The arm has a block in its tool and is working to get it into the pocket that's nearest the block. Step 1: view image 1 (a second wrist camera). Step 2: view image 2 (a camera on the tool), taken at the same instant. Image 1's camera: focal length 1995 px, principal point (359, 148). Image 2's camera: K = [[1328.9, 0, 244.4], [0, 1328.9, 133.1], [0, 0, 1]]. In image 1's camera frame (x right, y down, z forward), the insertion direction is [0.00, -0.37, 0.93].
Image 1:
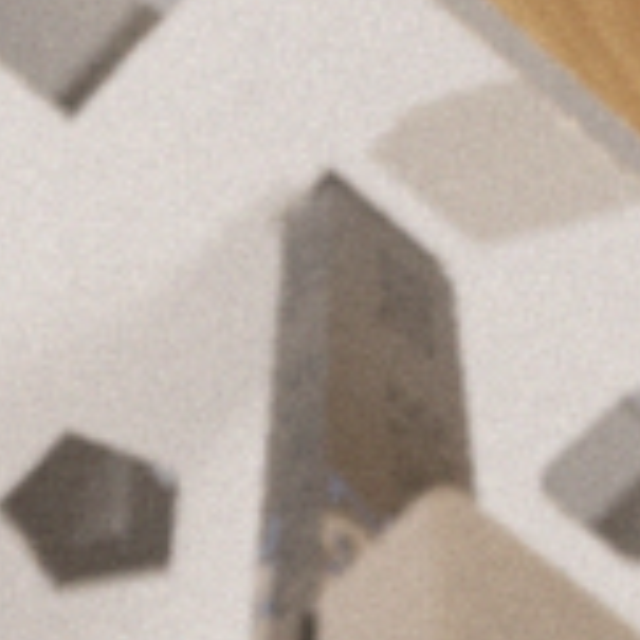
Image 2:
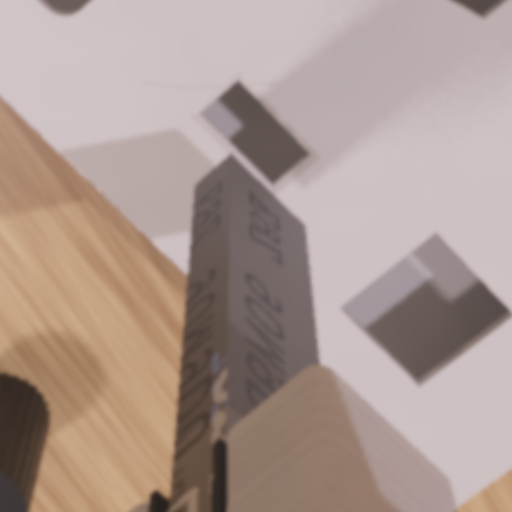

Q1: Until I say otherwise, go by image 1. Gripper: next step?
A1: Move the block 5.0 mm further from the camera. Then guide it straight in.
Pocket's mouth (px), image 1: (364, 247)
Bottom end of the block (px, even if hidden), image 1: (368, 251)
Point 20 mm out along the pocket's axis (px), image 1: (365, 340)
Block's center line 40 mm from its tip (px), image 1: (372, 479)
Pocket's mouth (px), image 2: (255, 136)
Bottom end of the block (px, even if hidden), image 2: (250, 202)
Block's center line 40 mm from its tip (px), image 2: (253, 353)
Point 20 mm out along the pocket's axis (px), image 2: (257, 192)
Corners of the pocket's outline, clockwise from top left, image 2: (199, 115), (238, 81), (311, 156), (272, 189)
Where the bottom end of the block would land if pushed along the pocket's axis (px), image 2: (249, 167)
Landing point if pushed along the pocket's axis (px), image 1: (367, 200)
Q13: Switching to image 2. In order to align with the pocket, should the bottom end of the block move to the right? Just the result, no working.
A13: Yes
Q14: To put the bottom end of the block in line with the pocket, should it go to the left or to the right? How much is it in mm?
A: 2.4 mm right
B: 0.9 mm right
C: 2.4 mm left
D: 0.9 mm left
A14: B
